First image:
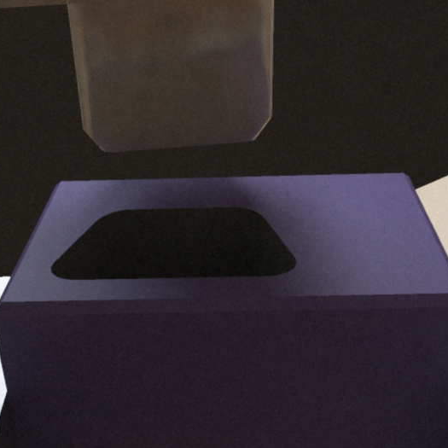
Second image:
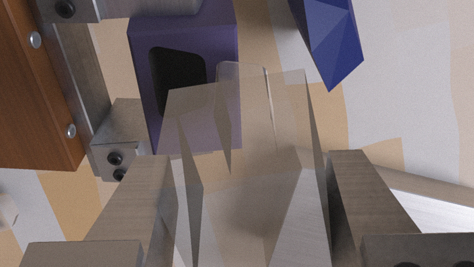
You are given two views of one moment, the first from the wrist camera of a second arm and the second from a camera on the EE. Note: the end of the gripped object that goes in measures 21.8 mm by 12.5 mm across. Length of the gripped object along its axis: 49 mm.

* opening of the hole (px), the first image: (176, 240)
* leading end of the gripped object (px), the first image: (176, 127)
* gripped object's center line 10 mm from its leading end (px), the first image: (171, 48)
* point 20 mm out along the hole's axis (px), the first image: (163, 51)
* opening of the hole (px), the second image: (180, 83)
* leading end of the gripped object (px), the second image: (246, 86)
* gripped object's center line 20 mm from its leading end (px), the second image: (248, 134)
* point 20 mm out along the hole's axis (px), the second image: (179, 127)
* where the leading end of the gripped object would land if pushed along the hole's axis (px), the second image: (244, 75)
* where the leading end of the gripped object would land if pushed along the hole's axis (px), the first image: (179, 170)
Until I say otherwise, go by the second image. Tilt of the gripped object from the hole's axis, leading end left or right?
right
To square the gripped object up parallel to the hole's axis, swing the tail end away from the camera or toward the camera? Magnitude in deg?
toward, 1 deg
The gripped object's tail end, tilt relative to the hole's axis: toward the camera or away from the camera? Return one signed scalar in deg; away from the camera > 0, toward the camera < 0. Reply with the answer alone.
1
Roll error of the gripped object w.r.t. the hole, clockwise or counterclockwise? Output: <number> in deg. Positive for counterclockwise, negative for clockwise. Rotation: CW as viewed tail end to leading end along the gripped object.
9
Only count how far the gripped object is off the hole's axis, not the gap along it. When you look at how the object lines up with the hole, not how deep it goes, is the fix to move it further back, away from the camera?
Yes
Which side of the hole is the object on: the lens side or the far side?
the lens side
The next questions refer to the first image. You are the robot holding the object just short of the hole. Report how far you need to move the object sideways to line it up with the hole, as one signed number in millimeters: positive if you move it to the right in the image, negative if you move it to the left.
-0.8 mm
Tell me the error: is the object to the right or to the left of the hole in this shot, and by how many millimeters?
To the right, 0.8 millimeters
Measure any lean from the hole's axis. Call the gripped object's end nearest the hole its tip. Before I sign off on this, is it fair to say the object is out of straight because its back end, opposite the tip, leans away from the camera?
No
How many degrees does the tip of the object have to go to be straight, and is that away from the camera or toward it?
5°, toward the camera
